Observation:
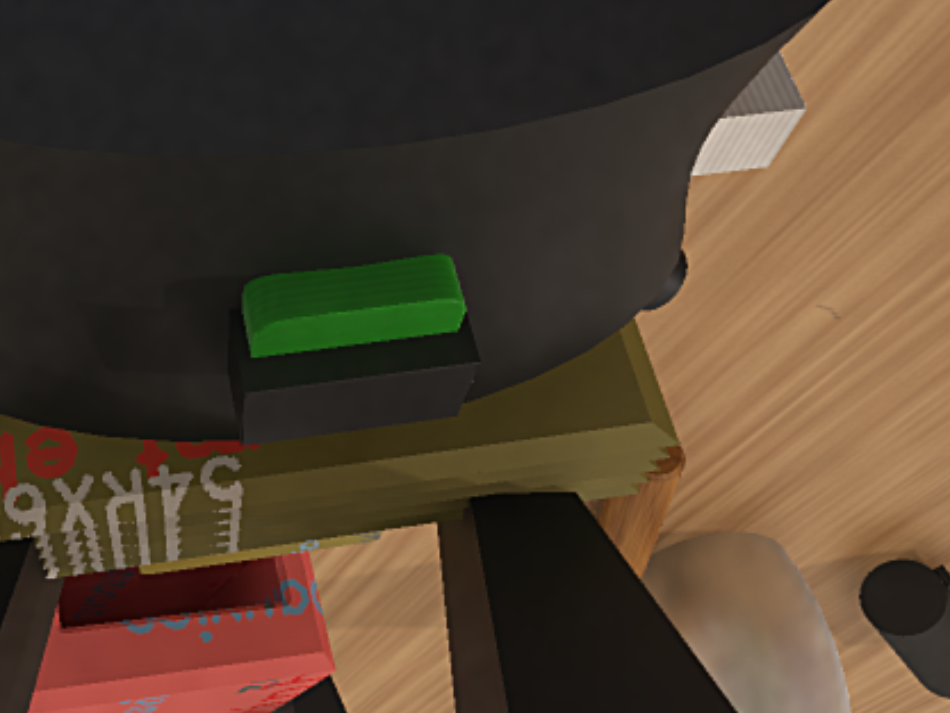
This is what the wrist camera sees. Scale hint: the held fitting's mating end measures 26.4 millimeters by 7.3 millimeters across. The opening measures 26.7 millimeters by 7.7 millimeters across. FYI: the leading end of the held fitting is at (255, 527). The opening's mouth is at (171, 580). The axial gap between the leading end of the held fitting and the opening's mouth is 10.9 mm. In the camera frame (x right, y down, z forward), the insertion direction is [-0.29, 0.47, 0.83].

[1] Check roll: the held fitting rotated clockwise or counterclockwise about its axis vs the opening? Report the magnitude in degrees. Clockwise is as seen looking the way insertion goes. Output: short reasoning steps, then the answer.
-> Across its leading end, its midline runs from (142, 544) to (366, 512)
Matched to the opening, that would run from (143, 549) to (365, 507)
So it's rolled about 3° clockwise
So: 3 deg clockwise

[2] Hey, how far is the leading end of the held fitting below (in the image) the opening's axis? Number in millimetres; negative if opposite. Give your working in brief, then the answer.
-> Leading end at (255, 527), opening at (171, 580)
Gap along the axis ≈ 10.9 mm
Pushed straight in, it lands at (225, 558)
Its miss has a component of 26.7 px up in the image
Scale that way ≈ 8.37 px/mm
Offset = 26.7 / 8.37 = 3.2 mm
So: -3.2

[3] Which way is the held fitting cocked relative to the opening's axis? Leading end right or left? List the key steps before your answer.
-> Leading end at (255, 527)
50 mm back along its center line: (282, 303)
If it were straight, that would be at (459, 315)
The difference has a component of 169.1 px left
At about 12.2 px/mm, that's 169.1 / 12.2 = 13.9 mm
Its back end leans asin(13.9 / 50) = 16° that way, so its leading end points right
So: right

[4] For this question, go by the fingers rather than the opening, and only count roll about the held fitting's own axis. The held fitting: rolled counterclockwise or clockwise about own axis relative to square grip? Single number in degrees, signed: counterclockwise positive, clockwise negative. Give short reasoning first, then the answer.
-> Across its leading end, its midline runs from (142, 544) to (366, 512)
Square in the fingers, that would run from (142, 516) to (369, 539)
So it's rolled about 14° counterclockwise
So: 14

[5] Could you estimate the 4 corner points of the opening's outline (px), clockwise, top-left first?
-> (52, 559), (272, 537), (285, 600), (62, 627)

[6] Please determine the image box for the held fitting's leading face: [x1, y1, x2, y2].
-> [138, 483, 373, 574]

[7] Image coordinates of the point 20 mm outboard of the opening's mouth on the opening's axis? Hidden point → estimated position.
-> (223, 522)

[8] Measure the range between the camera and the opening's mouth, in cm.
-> 15.0 cm

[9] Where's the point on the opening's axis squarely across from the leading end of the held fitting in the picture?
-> (198, 550)
